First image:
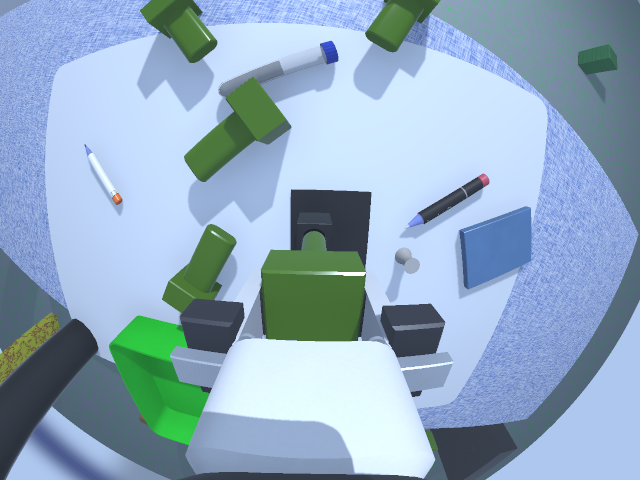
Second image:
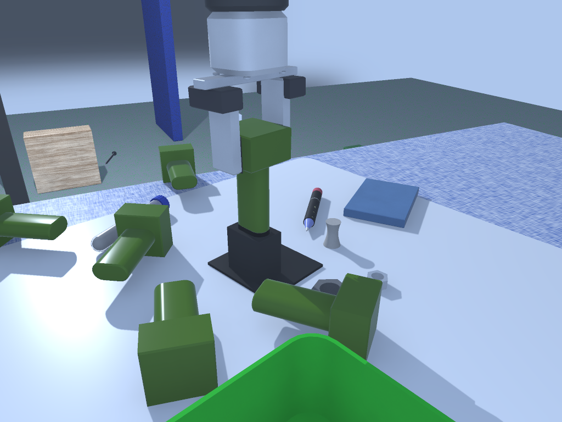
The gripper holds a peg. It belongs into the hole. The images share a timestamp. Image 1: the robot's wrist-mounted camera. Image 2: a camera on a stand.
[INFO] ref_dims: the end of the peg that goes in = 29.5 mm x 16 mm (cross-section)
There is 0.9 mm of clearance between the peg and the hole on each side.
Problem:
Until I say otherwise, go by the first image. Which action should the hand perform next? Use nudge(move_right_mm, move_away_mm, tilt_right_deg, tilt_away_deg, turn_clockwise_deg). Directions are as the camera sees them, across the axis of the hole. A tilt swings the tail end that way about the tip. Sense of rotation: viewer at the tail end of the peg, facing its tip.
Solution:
nudge(0.0, 0.0, 0, 0, 0)
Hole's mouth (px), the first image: (313, 249)
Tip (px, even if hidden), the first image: (313, 250)
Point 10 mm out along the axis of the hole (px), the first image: (313, 254)
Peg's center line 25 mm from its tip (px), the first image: (313, 264)
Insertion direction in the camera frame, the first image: [-0.01, -0.29, 0.96]
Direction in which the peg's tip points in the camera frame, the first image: [-0.01, -0.29, 0.96]
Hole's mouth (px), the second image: (253, 229)
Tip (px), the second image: (253, 226)
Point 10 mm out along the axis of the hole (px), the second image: (253, 218)
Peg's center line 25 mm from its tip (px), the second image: (253, 198)
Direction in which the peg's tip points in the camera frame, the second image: [-0.01, 0.90, 0.44]
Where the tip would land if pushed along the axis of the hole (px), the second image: (253, 229)
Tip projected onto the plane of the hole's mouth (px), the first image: (313, 249)
